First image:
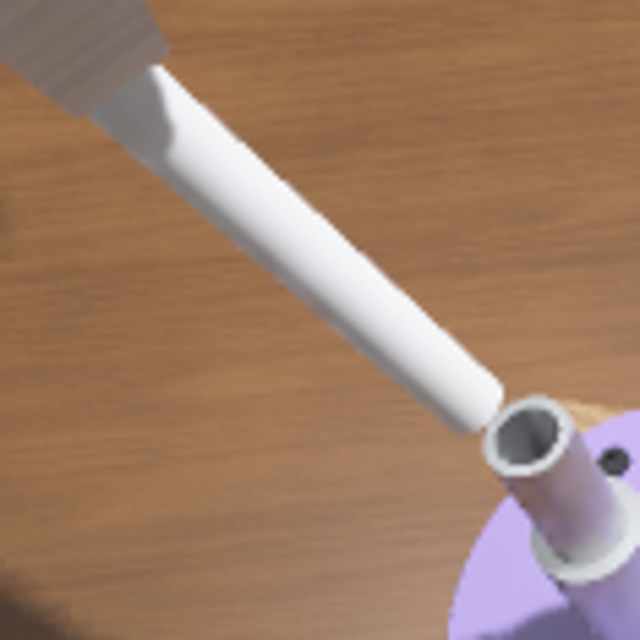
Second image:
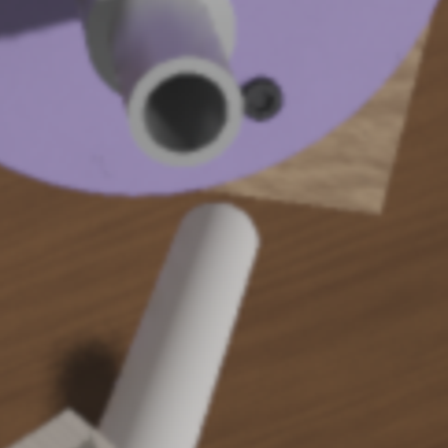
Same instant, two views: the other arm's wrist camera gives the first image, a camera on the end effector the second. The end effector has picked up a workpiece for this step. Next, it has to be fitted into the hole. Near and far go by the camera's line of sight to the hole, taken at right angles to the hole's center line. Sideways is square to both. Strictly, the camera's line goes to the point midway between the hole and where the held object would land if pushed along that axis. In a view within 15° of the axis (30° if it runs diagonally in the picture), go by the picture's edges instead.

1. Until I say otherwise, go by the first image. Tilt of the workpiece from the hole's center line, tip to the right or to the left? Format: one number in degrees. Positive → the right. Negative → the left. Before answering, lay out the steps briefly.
Tip at [474, 406]
30 mm back along its center line: [256, 210]
If it were straight, that would be at [332, 202]
The difference has a component of 69.7 px to the left
At about 12.78 px/mm, that's 69.7 / 12.78 = 5.5 mm
Its tail end leans asin(5.5 / 30) = 11° that way, so its tip points to the right
Answer: 11

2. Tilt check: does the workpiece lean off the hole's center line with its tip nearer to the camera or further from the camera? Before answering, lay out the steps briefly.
Tip at [474, 406]
30 mm back along its center line: [256, 210]
If it were straight, that would be at [332, 202]
The difference has a component of 44.5 px further from the camera
At about 8.23 px/mm, that's 44.5 / 8.23 = 5.4 mm
Its tail end leans asin(5.4 / 30) = 10° that way, so its tip points nearer to the camera
Answer: nearer

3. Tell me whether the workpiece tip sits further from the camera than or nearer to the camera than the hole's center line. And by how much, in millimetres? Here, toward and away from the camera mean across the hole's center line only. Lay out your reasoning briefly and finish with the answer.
The first image: tip at [474, 406], hole at [526, 436]
The second image: tip at [216, 240], hole at [185, 113]
Let g be the gap along the axis, d the offset away from the first image's camera, and s the offset to the right in the first image
s ≈ -2.6 mm
In the first image it looks 5.0 mm out along the axis: 0.62 g + 0.78 d + 0.01 s = 5.0
In the second image it looks 10.1 mm out along the axis: 0.37 g - 0.86 d - 0.34 s = 10.1
Solving: g = 14.0 mm, d = -4.7 mm
Answer: 4.7 mm nearer

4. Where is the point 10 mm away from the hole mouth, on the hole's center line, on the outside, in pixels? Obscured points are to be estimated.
[491, 383]

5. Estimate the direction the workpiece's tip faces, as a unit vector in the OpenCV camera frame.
[0.50, 0.56, 0.66]

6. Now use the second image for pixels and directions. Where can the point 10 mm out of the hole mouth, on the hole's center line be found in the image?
[199, 158]

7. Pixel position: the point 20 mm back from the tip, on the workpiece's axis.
[179, 347]

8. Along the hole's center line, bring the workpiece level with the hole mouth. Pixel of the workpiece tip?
[195, 172]

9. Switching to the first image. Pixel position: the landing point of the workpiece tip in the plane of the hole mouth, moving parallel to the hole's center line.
[526, 480]
